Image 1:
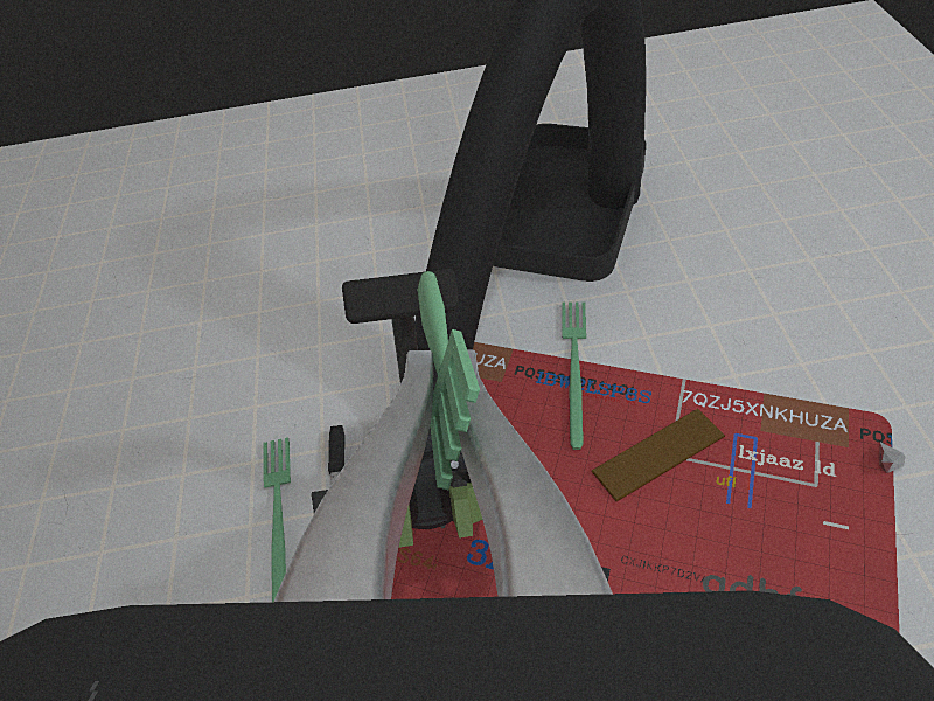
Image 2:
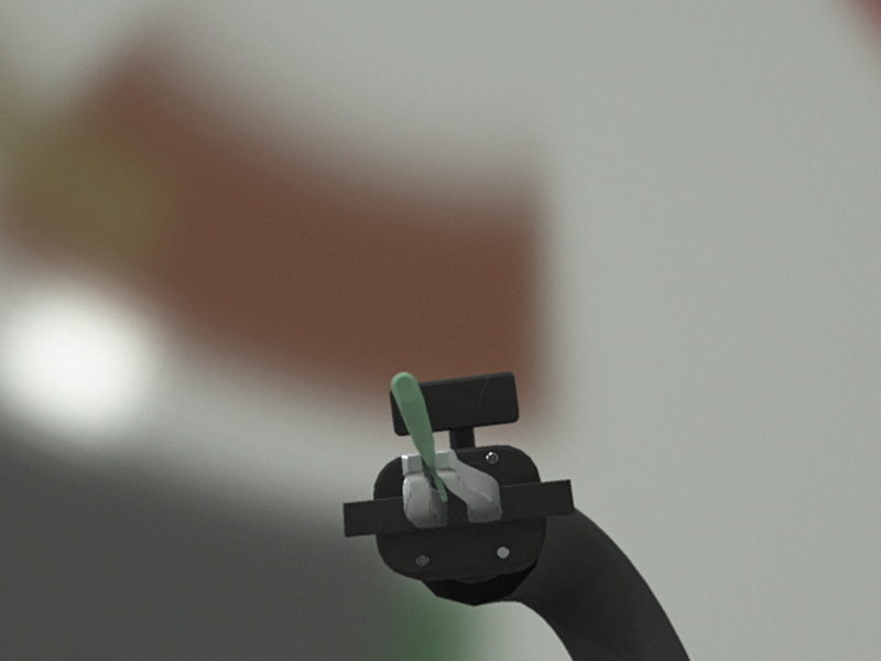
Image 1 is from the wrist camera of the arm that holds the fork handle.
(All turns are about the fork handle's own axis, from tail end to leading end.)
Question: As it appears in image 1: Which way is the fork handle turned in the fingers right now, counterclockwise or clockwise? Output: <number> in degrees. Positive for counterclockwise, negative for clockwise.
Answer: -16.6

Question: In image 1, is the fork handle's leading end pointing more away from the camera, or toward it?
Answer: away

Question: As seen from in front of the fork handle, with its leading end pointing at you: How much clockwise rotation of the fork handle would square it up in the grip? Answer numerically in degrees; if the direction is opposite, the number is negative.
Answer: 16.6

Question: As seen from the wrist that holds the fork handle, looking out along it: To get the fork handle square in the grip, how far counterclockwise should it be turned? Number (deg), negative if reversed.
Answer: 16.6

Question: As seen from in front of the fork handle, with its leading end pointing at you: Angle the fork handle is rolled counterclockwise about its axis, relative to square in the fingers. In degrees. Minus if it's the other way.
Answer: 16.6
